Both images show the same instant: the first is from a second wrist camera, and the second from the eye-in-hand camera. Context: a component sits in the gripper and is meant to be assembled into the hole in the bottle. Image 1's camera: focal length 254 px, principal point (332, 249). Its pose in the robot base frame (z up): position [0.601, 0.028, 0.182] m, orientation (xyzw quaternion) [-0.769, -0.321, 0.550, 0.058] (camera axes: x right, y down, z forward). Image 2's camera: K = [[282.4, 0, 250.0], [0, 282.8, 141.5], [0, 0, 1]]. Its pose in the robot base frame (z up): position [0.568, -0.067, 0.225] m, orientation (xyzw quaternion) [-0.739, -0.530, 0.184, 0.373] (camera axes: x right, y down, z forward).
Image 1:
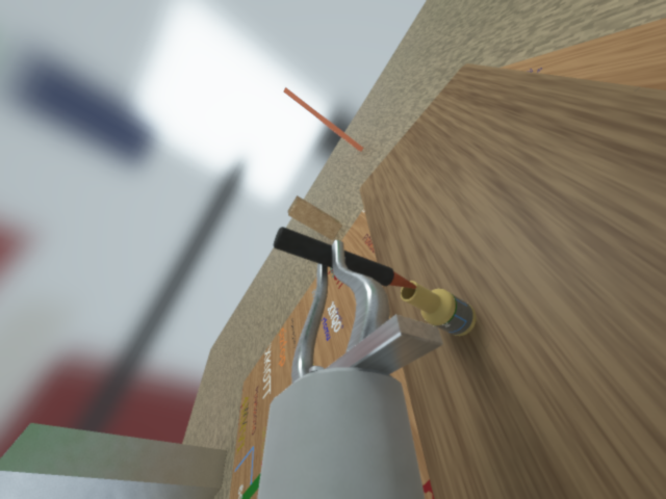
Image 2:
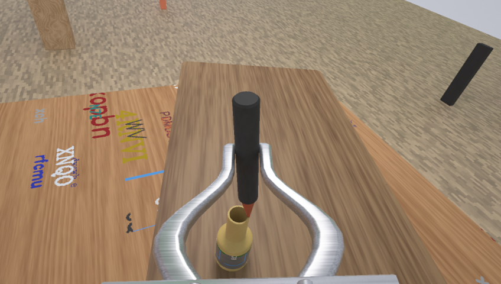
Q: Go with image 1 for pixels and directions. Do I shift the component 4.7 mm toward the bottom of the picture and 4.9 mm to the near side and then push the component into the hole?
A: No. That move goes the wrong way. Tilt the component's tail end 8 degrees toward the top of the picture and 2 degrees to the near side, pivoting on its tip. Shift the component 4.7 mm toward the bottom of the picture and 4.9 mm to the far side. Then guide it straight in.
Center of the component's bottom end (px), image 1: (415, 287)
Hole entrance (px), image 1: (408, 290)
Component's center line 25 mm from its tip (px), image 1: (386, 276)
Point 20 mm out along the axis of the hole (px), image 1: (387, 279)
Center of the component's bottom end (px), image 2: (248, 216)
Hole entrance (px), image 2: (238, 214)
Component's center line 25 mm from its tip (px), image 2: (248, 195)
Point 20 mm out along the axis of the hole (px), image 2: (241, 196)
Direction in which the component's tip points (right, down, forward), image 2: [0.01, 0.72, 0.70]
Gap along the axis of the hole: 0.3 mm
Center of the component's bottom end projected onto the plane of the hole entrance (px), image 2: (248, 216)
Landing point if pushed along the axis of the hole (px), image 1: (416, 287)
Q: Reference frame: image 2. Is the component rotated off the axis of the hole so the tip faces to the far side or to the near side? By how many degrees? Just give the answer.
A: 4 degrees to the far side
